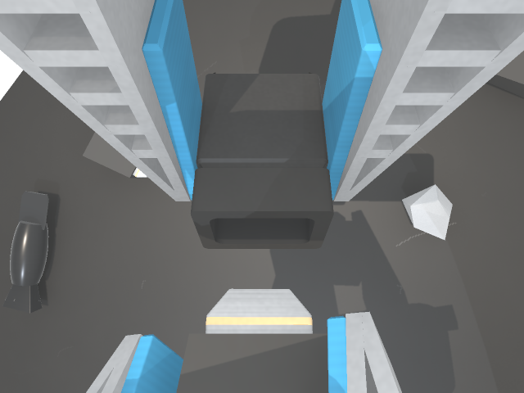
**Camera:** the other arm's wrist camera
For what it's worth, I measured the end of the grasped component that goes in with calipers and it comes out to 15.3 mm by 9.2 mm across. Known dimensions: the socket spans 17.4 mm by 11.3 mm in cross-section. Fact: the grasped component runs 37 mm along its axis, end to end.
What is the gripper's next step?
It's lined up and straight, so push it straight in.

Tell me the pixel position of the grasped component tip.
[259, 293]

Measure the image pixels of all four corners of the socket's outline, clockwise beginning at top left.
[208, 218], [316, 218], [308, 243], [215, 243]

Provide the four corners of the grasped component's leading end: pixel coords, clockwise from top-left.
[228, 288], [290, 288], [287, 297], [231, 297]

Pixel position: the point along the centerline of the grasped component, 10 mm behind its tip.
[259, 361]

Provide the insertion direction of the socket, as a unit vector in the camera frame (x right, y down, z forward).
[0.00, -0.87, 0.49]

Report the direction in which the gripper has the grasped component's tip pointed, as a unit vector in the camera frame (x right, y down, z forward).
[0.00, -0.87, 0.50]

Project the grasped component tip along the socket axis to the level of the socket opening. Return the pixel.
[259, 232]

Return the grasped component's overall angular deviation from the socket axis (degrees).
0°
